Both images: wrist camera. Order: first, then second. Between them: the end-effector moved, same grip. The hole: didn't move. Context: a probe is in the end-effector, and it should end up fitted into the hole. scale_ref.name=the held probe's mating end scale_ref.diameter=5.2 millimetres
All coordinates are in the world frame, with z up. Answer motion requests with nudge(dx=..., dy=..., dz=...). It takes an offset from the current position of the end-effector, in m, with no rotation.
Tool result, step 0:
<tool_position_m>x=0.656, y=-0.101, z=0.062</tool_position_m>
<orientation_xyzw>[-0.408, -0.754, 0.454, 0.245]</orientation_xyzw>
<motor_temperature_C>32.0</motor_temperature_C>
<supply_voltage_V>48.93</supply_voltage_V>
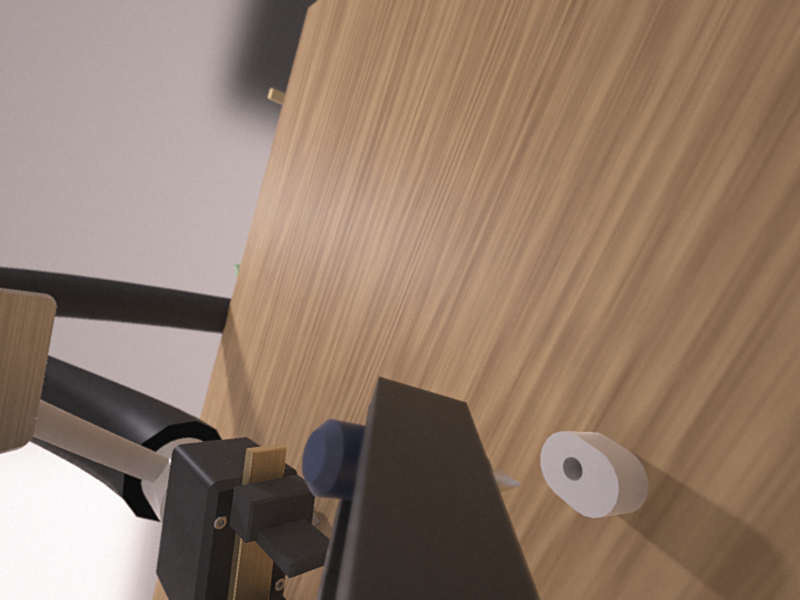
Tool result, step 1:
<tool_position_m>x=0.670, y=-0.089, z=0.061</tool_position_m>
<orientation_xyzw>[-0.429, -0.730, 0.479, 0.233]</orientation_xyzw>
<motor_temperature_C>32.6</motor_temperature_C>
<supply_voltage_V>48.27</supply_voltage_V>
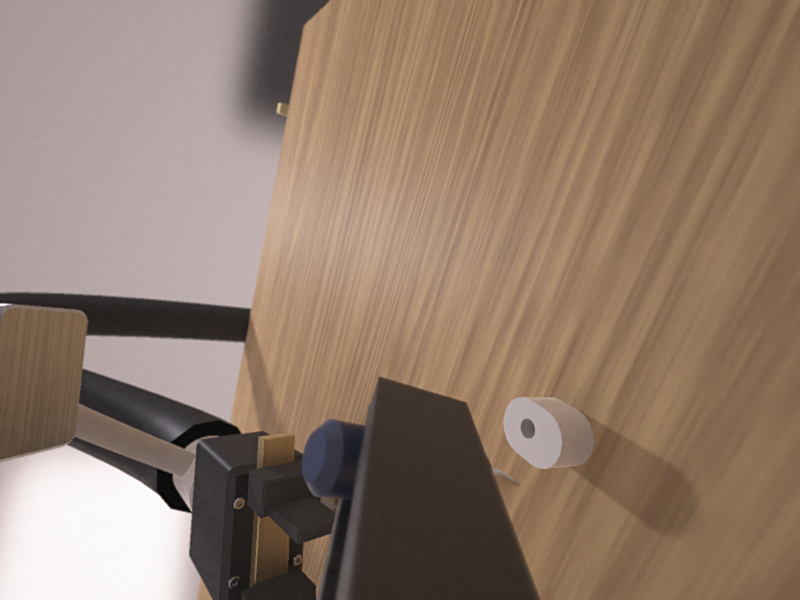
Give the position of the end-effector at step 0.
x=0.656, y=-0.101, z=0.062
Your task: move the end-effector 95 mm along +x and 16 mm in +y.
nudge(dx=0.095, dy=0.016, dz=0.000)
